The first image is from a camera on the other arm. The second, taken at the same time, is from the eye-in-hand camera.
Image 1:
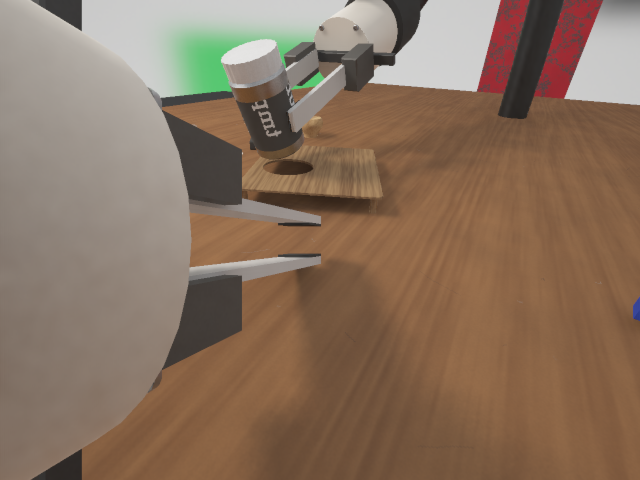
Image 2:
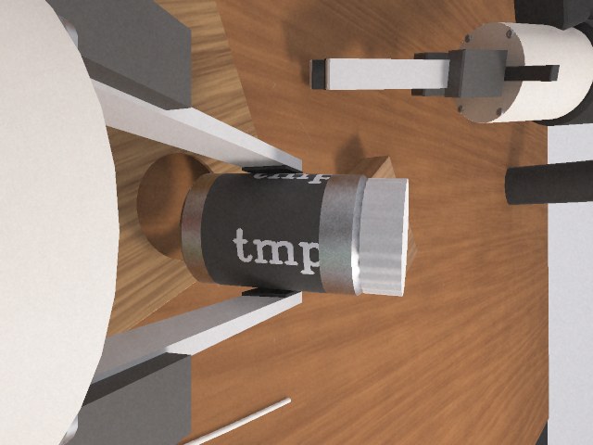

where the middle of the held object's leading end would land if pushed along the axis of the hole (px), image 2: [179, 228]
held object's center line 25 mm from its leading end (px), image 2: [270, 231]
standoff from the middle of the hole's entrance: 14.7 mm
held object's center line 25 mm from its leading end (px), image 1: [271, 117]
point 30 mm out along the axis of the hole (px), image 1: [287, 128]
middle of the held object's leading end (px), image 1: [281, 146]
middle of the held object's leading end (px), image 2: [205, 228]
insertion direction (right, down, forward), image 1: [-0.03, 0.86, 0.51]

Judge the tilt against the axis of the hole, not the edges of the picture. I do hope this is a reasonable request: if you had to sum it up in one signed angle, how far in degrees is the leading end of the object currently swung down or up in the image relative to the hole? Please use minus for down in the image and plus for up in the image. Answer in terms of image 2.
+4°

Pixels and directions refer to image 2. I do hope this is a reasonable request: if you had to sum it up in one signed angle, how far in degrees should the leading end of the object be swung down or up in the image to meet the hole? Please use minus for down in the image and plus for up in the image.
-4°

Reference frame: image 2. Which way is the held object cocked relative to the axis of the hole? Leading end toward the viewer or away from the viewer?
toward
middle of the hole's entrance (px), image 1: [288, 166]

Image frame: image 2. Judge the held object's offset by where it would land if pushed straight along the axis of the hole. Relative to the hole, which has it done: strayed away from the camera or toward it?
toward

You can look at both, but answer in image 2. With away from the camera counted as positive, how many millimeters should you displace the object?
2.7 mm
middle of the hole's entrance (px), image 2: [184, 206]
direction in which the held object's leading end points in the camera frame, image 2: [-0.96, -0.04, 0.27]
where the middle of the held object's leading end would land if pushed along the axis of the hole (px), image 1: [281, 164]

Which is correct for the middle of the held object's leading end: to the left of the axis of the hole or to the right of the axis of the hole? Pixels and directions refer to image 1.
left

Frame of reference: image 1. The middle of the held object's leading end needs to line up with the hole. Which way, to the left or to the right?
right
